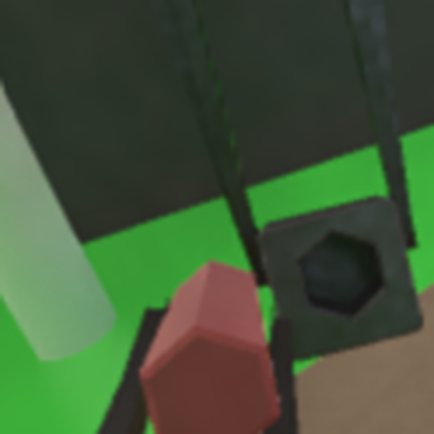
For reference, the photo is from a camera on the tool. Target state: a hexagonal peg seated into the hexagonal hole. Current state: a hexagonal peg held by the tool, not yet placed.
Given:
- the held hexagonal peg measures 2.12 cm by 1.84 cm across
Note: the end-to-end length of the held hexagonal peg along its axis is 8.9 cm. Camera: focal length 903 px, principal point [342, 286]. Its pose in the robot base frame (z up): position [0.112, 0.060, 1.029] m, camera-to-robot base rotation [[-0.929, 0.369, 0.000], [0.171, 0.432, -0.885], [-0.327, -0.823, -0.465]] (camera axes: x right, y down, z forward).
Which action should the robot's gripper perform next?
Swing the hexagonal peg's back end 4° left, pivoting on its tip. Roll it 3° counterclockwise, as seen from its back end. Shift the hexagonal peg 0.0294 m right and 0.0061 m up in the image. Then slide it straight in.
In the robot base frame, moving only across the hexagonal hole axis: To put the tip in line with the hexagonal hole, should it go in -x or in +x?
-x
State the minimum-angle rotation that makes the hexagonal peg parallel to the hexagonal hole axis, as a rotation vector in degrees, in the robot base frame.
[2, 1, -3]
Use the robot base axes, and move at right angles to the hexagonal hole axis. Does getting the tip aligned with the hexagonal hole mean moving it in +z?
No
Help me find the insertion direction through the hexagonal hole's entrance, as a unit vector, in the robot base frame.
[0.00, -0.94, -0.34]
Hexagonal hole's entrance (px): [342, 275]
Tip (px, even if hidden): [220, 301]
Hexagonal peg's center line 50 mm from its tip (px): [216, 343]
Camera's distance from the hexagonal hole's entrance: 21.9 cm
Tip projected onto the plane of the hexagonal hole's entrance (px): [220, 301]
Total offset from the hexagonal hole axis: 0.0300 m
